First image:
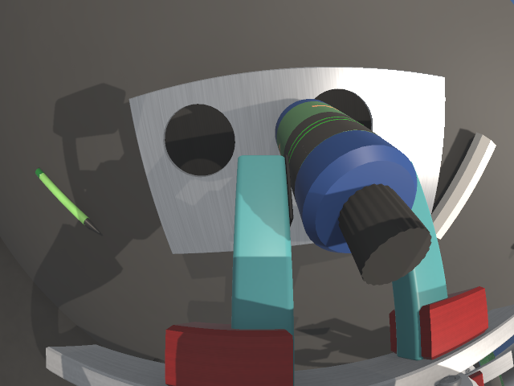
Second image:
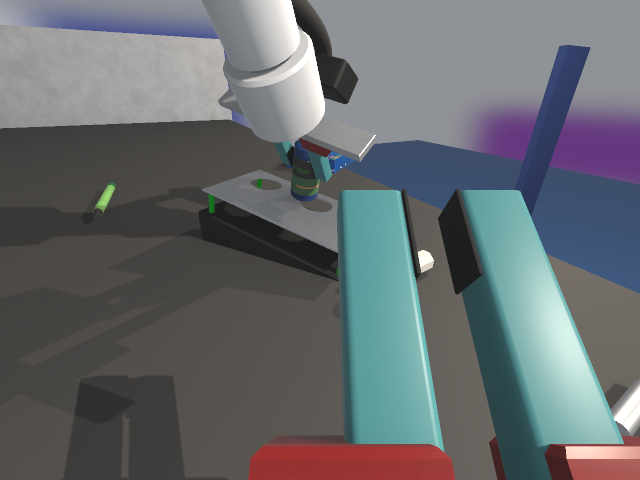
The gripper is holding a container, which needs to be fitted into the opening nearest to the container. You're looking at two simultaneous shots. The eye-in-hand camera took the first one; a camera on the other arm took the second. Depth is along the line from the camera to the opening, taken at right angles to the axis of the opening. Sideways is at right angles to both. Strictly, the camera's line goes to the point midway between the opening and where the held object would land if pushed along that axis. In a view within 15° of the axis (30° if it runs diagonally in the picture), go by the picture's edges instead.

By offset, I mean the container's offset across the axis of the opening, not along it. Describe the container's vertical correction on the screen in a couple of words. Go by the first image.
Move it up
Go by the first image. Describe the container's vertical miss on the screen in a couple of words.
Too far down
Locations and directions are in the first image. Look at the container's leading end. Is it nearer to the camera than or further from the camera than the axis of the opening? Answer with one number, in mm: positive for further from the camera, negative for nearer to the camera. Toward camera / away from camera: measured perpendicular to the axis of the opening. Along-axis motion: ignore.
-12.3
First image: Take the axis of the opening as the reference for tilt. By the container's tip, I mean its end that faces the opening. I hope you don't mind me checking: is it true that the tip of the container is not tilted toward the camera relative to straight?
No
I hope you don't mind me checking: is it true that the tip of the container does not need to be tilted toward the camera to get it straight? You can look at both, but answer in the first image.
Yes
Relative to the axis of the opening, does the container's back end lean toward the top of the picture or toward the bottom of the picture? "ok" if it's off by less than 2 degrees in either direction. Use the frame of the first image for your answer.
down
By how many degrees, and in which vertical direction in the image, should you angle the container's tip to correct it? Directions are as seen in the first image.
6° down
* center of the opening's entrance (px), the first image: [340, 126]
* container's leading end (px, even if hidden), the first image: [307, 131]
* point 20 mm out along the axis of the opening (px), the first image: [359, 134]
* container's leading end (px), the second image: [303, 195]
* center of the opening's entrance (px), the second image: [316, 204]
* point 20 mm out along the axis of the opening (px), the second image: [320, 184]
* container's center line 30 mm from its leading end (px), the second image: [307, 166]
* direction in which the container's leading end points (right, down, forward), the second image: [-0.14, 0.75, 0.65]
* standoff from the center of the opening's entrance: 3.8 mm
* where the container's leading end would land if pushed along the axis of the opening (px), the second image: [303, 198]
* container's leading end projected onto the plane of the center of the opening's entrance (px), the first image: [305, 129]
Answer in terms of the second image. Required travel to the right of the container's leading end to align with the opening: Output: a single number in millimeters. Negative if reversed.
13.2
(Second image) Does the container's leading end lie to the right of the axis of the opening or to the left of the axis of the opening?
left
